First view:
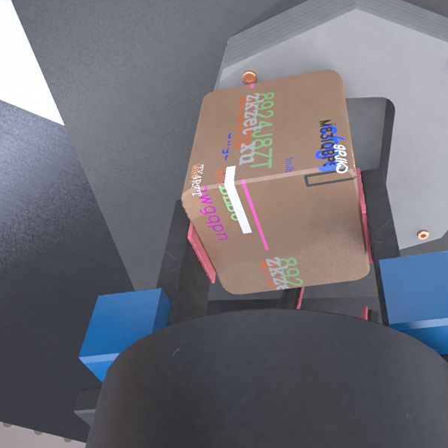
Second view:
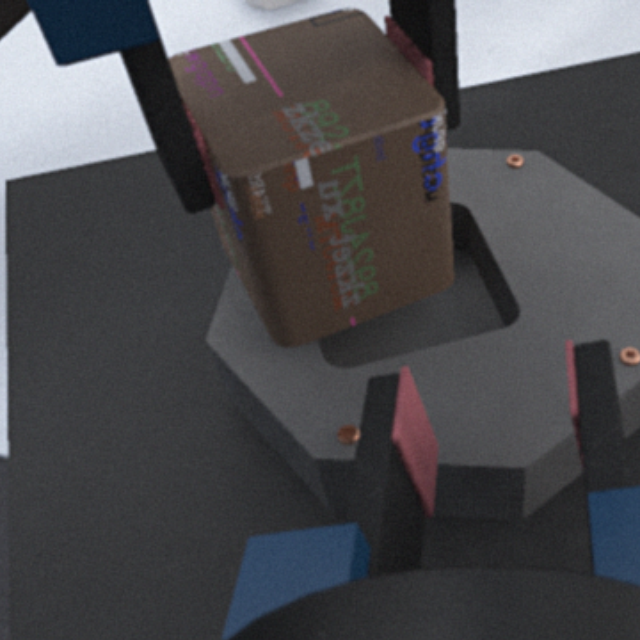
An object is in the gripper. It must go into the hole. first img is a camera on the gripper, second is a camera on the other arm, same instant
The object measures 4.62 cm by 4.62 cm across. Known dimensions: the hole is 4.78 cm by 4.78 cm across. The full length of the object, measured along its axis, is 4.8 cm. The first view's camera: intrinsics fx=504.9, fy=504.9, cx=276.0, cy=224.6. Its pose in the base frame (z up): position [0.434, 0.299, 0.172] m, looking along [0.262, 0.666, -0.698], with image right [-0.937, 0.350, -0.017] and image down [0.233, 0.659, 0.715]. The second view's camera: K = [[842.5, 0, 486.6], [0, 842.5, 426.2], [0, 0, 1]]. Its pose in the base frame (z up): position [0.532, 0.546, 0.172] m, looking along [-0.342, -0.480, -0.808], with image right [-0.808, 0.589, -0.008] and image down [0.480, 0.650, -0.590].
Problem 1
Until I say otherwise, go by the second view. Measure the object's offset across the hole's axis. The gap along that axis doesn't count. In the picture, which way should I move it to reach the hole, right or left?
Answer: right

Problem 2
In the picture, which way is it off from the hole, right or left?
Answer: left

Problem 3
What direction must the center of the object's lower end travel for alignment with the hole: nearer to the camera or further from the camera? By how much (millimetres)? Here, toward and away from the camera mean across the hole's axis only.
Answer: Nearer, 8.1 mm

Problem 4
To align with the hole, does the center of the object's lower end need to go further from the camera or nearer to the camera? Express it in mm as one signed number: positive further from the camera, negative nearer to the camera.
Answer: -8.1

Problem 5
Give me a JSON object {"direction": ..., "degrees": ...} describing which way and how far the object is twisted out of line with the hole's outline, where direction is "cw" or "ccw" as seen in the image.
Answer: {"direction": "ccw", "degrees": 9}

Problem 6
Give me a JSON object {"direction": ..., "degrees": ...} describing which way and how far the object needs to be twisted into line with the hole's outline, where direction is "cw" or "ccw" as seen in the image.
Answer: {"direction": "cw", "degrees": 9}
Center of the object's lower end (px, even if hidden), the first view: [283, 138]
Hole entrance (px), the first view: [323, 156]
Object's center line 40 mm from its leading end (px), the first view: [281, 219]
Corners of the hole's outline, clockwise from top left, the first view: [251, 102], [397, 96], [383, 202], [262, 206]
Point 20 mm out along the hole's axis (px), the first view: [326, 194]
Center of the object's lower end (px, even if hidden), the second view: [336, 260]
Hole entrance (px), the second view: [402, 278]
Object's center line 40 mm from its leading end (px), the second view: [306, 117]
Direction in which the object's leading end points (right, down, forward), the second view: [0.01, 0.59, 0.81]
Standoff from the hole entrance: 1.6 mm
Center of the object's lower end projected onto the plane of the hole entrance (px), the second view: [336, 264]
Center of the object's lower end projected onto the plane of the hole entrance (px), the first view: [283, 135]

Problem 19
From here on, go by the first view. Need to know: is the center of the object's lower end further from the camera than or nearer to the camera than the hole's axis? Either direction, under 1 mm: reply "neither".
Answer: Nearer

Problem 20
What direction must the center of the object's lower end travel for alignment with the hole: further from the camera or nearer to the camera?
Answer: Further
